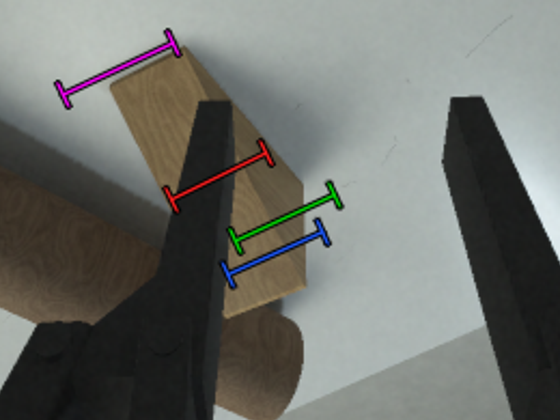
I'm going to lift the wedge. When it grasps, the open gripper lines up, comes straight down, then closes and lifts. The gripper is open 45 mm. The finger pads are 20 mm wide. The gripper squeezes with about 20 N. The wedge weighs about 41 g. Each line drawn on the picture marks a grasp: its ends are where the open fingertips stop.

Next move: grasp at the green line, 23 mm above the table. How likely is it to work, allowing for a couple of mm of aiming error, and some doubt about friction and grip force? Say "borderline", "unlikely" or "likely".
unlikely
